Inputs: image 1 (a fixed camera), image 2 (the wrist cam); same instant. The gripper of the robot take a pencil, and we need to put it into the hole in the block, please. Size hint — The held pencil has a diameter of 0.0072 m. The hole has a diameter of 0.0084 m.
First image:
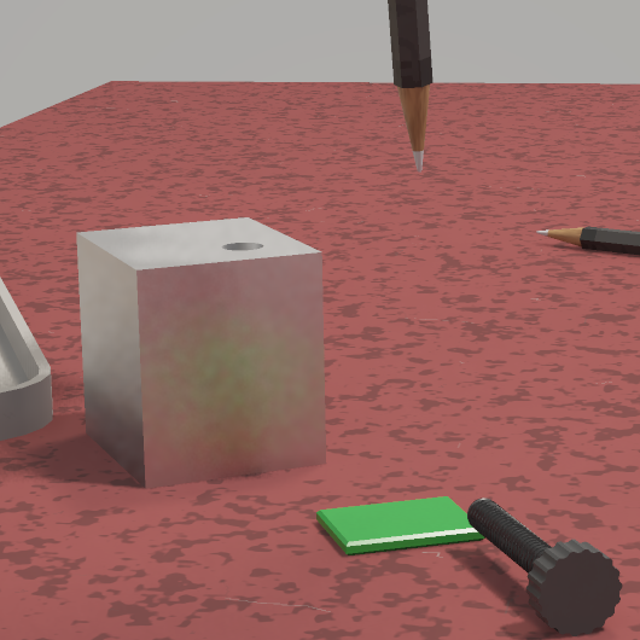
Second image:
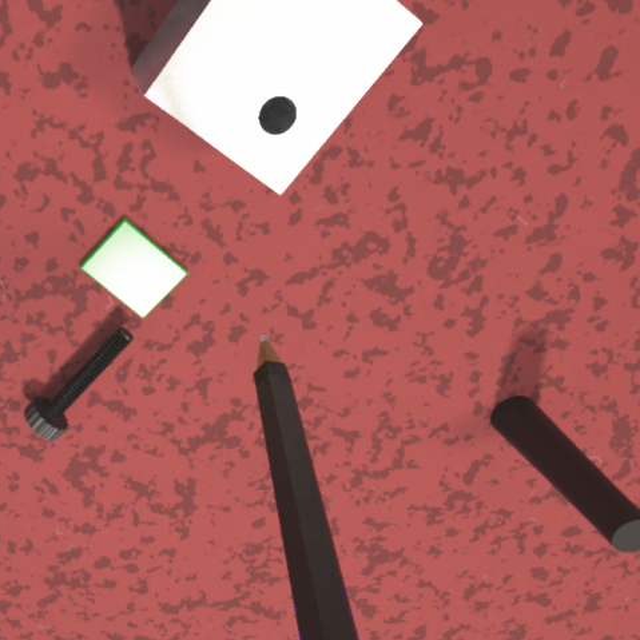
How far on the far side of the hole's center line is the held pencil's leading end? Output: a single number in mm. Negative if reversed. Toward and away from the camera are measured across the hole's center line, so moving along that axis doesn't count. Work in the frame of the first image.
-26.3
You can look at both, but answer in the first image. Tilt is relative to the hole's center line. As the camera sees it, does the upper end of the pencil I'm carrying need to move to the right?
Yes
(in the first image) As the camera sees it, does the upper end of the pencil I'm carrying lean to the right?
No
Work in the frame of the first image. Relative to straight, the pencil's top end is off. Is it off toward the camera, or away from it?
toward
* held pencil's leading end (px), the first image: (419, 171)
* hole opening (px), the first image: (242, 246)
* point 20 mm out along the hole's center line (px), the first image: (239, 147)
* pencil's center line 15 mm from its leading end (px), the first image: (414, 93)
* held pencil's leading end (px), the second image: (263, 335)
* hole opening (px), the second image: (277, 115)
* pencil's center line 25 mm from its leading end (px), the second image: (276, 398)
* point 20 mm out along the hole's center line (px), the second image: (305, 134)
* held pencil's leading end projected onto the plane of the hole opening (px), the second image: (244, 300)
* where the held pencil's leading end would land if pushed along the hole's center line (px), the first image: (420, 270)
